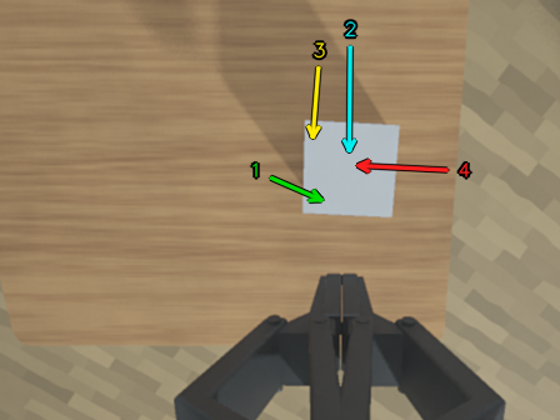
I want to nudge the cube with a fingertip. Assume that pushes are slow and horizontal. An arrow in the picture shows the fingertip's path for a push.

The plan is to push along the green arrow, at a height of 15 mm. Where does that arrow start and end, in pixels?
From (271, 178) to (321, 199)

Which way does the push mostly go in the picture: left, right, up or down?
right

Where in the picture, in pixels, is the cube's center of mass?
(349, 166)

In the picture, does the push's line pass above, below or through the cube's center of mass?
Below it

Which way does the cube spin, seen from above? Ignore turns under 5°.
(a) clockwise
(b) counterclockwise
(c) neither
b
